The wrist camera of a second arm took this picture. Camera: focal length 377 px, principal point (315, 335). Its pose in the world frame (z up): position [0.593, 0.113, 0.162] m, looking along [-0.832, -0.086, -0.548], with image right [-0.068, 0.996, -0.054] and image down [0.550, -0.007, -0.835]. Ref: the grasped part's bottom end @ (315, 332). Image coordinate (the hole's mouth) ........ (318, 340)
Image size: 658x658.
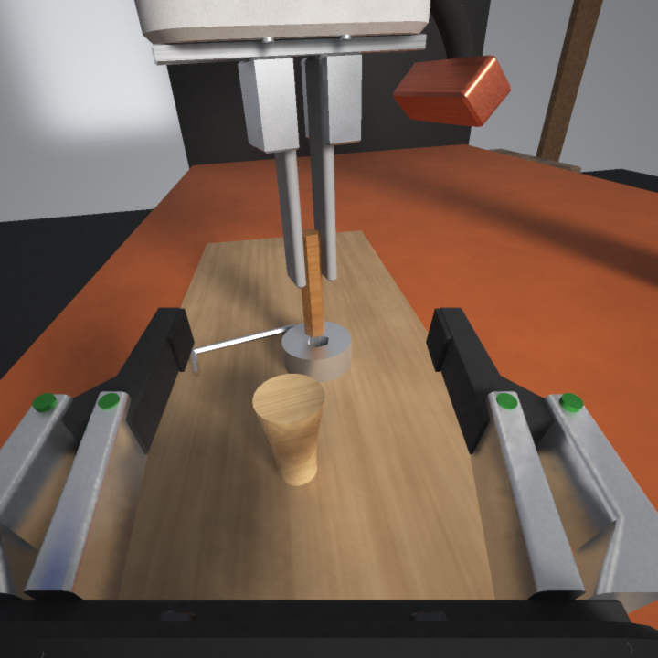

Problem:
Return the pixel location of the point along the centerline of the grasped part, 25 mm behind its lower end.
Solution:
(312, 300)

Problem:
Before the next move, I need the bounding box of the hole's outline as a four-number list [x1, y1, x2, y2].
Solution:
[307, 334, 328, 347]

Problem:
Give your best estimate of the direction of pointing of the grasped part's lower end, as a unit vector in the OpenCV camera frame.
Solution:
[0.06, 0.82, 0.56]

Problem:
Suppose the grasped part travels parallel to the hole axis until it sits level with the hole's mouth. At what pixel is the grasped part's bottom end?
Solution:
(315, 337)

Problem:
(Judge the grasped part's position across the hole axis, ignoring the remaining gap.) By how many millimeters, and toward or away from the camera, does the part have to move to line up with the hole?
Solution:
5 mm toward the camera.

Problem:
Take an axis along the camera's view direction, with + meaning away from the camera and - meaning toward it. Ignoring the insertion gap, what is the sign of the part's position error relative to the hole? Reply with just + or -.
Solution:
+

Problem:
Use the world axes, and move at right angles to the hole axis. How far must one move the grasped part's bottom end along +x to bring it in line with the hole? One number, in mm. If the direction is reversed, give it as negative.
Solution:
4

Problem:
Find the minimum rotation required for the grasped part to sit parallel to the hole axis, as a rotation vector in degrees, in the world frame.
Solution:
[0, -1, 0]

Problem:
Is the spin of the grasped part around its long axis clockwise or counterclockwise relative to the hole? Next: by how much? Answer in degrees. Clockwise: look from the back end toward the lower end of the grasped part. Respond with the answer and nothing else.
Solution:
2° clockwise

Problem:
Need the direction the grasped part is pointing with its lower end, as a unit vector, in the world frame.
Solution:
[-0.02, 0.00, -1.00]
